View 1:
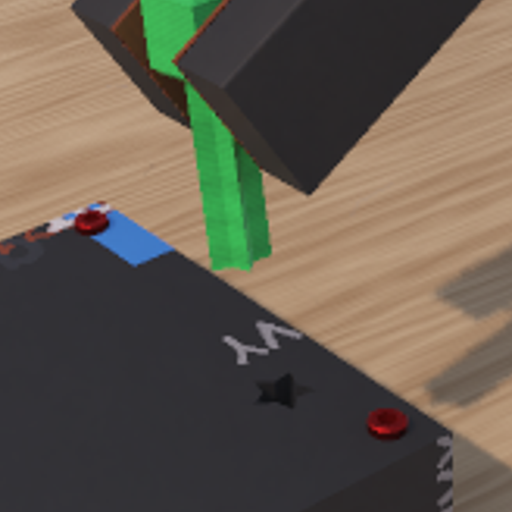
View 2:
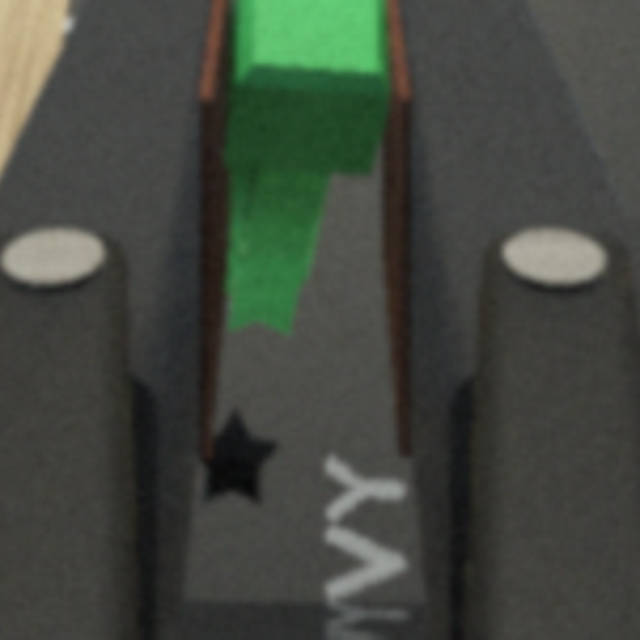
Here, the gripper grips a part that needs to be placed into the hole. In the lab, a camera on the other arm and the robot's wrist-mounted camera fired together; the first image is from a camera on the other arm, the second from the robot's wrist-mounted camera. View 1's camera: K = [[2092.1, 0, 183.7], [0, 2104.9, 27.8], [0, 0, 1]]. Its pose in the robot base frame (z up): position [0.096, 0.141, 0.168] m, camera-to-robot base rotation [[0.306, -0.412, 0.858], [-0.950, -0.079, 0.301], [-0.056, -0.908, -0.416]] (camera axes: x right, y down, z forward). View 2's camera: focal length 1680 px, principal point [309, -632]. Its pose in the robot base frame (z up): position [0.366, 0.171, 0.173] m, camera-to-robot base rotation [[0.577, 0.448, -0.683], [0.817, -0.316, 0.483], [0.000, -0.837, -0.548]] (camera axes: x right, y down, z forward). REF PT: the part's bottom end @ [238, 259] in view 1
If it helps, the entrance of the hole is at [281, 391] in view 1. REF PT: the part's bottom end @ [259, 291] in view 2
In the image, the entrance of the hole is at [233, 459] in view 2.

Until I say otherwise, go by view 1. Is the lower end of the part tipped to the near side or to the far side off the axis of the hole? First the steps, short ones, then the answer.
If it were straight, the part would be seen about 59° from end-on
It's seen about 65° from end-on
Its back end leans 65 - 59 = 6° to the far side, so its lower end points to the near side
=> Near side
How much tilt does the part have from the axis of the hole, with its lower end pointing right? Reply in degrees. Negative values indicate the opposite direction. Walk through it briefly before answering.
Lower end at [238, 259]
30 mm back along its center line: [206, 25]
If it were straight, that would be at [226, 33]
The difference has a component of 19.9 px left
At about 8.63 px/mm, that's 19.9 / 8.63 = 2.3 mm
Its back end leans asin(2.3 / 30) = 4° that way, so its lower end points right
=> 4
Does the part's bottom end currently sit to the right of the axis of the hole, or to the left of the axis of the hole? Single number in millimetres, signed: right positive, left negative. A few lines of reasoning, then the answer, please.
Lower end at [238, 259], hole at [281, 391]
Gap along the axis ≈ 19.5 mm
Pushed straight in, it lands at [245, 394]
Its miss has a component of 36.1 px left
Scale that way ≈ 8.0 px/mm
Offset = 36.1 / 8.0 = 4.5 mm
=> -4.5
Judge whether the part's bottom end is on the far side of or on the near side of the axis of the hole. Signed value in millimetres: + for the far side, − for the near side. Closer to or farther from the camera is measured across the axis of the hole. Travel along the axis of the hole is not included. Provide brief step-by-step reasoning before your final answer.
View 1: lower end at [238, 259], hole at [281, 391]
View 2: lower end at [259, 291], hole at [233, 459]
Let g be the gap along the axis, d the offset away from view 1's camera, and s the offset to the right in view 1
s ≈ -4.5 mm
In view 1 it looks 15.9 mm out along the axis: 0.82 g + 0.57 d + 0.01 s = 15.9
In view 2 it looks 11.2 mm out along the axis: 0.4 g - 0.62 d - 0.67 s = 11.2
Solving: g = 19.8 mm, d = -0.5 mm
=> -0.5
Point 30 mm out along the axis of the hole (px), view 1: [272, 179]
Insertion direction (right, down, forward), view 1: [0.06, 0.91, 0.42]
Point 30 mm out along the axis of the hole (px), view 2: [223, 267]
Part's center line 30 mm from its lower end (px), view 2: [305, 64]
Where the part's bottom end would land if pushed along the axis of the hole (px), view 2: [263, 411]
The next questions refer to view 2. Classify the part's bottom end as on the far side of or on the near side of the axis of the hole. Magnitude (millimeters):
Far side, 3.6 mm
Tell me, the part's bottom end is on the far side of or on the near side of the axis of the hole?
Far side
